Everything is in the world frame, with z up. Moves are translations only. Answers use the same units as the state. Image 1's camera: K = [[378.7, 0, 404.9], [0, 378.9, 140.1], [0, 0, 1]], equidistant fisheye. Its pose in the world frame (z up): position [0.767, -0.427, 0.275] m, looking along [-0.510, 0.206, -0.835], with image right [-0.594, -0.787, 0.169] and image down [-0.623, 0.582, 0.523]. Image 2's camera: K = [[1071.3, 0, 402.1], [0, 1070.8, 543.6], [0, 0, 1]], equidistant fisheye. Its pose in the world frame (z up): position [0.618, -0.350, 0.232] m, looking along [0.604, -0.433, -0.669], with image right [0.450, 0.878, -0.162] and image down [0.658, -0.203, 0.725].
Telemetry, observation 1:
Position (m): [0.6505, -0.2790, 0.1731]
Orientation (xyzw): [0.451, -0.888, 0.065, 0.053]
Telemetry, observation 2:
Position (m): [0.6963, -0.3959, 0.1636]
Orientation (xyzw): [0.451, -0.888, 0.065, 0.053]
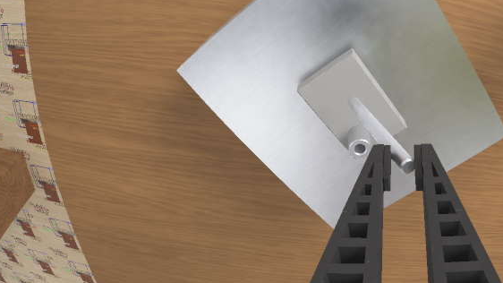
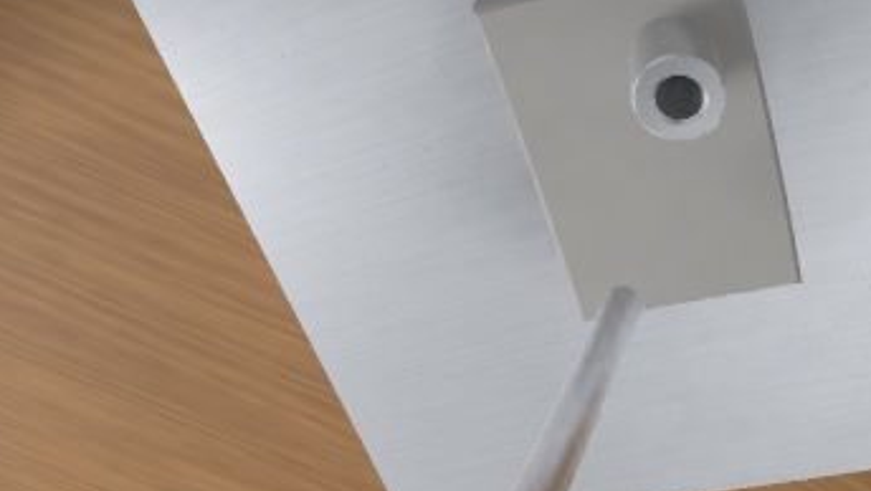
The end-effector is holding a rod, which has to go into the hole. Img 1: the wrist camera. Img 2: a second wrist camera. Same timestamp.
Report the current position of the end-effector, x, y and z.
[0.6963, -0.3959, 0.1636]

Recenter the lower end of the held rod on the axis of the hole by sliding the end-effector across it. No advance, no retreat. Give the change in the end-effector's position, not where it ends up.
[-0.0256, 0.0169, 0.0000]

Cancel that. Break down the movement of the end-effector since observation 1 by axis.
[0.0458, -0.1169, -0.0095]

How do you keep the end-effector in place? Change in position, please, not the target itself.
[0.0000, 0.0000, 0.0000]
